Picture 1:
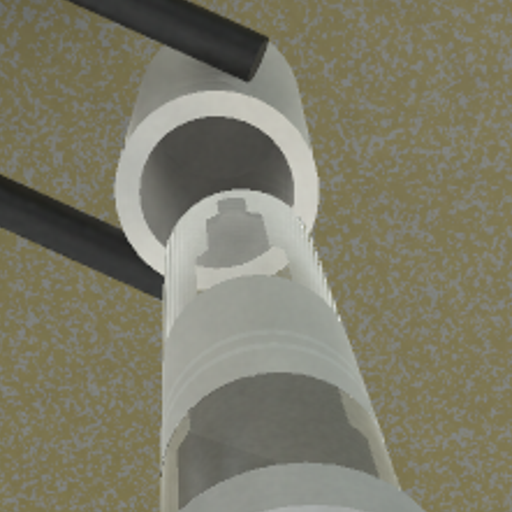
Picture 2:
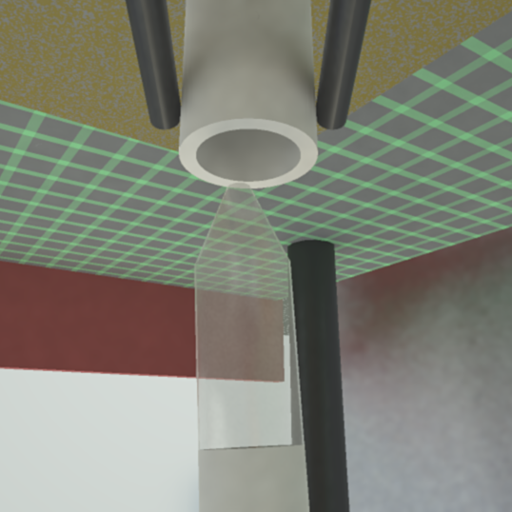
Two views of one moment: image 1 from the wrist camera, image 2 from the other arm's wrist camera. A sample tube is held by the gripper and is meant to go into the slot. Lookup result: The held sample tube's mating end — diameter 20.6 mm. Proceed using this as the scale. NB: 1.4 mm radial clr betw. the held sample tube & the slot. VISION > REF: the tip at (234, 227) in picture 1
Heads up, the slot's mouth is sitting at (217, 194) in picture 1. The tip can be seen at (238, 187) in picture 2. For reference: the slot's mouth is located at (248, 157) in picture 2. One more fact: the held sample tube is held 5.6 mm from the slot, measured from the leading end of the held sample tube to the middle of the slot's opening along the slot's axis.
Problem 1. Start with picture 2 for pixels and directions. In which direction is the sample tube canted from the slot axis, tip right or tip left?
left
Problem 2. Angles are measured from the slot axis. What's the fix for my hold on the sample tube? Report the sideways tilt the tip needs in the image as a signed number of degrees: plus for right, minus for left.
3°
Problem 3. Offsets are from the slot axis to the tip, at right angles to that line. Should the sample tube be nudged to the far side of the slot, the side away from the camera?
No
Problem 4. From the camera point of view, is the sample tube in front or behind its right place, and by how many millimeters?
Behind, 3.7 mm
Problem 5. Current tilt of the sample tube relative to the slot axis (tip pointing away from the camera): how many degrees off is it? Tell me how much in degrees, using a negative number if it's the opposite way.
-1
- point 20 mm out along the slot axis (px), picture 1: (216, 236)
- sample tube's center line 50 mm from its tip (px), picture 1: (254, 348)
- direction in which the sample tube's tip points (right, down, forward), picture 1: [-0.07, -0.42, 0.91]
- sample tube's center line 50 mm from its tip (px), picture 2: (249, 419)
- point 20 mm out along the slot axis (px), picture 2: (248, 241)
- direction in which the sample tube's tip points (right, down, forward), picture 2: [-0.05, -0.95, 0.31]
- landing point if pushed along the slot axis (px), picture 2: (238, 165)
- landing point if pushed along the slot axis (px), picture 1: (234, 216)
